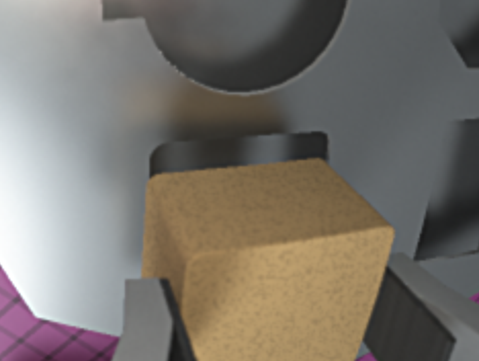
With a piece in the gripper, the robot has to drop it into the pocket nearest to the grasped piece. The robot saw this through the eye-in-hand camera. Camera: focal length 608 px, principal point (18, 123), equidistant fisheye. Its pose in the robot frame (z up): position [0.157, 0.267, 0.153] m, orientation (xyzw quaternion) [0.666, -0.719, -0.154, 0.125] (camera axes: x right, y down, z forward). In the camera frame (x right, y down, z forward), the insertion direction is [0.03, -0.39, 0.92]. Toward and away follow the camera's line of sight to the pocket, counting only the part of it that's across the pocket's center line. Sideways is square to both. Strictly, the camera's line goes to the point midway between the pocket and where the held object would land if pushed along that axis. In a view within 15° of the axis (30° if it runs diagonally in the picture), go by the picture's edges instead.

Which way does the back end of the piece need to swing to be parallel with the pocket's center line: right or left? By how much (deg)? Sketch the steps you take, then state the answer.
Leading end at (231, 249)
30 mm back along its center line: (277, 325)
If it were straight, that would be at (267, 327)
The difference has a component of 10.0 px right
At about 4.66 px/mm, that's 10.0 / 4.66 = 2.1 mm
Its back end leans asin(2.1 / 30) = 4° that way, so its leading end points left
So: Left, 4°

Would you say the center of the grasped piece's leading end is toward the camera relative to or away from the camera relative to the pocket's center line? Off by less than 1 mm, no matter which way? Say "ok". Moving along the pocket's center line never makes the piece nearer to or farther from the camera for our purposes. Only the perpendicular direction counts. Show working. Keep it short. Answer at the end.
Leading end at (231, 249), pocket at (238, 221)
Gap along the axis ≈ 13.3 mm
Pushed straight in, it lands at (218, 221)
Its miss has a component of 9.4 px toward the camera
Scale that way ≈ 2.92 px/mm
Offset = 9.4 / 2.92 = 3.2 mm
So: Toward

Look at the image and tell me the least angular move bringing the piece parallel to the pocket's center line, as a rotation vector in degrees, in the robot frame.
[-5, 0, 0]

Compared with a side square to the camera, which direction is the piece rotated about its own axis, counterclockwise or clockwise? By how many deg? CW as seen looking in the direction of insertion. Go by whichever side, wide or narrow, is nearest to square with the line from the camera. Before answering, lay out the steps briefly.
Across its leading end, its midline runs from (141, 259) to (312, 237)
Square to the camera, that would run from (153, 298) to (308, 197)
So it's rolled about 32° clockwise
So: Clockwise, 32°

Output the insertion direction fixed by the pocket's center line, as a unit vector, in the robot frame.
[0.00, 0.00, -1.00]

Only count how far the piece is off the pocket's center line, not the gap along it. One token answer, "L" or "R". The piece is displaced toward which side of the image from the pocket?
L

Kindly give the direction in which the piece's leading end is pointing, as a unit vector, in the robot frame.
[0.00, 0.08, -1.00]
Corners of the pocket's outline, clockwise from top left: (149, 143), (333, 130), (306, 283), (145, 302)
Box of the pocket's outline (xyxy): [145, 130, 333, 302]
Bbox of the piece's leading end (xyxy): [136, 156, 327, 331]
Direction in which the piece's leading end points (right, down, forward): [-0.05, -0.38, 0.92]
